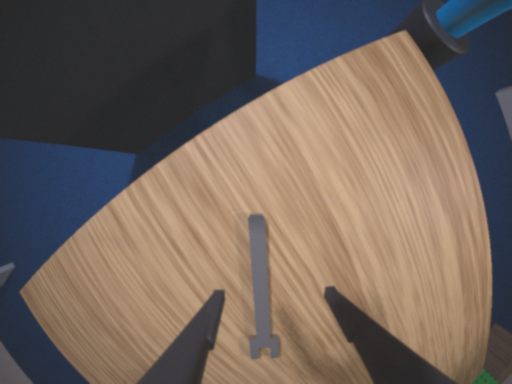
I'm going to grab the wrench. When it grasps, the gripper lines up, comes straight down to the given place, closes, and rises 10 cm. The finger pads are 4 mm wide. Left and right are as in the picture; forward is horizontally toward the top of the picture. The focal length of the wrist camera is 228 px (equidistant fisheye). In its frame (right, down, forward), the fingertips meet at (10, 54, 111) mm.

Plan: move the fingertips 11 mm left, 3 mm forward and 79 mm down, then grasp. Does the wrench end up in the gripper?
No.

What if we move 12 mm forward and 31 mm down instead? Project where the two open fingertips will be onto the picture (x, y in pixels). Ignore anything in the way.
(230, 253) and (312, 252)

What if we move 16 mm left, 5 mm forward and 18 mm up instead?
(185, 303) and (301, 304)

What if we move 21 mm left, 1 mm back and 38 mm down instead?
(201, 267) and (278, 267)

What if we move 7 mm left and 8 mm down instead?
(214, 287) and (308, 286)

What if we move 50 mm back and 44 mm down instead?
(235, 319) and (302, 317)
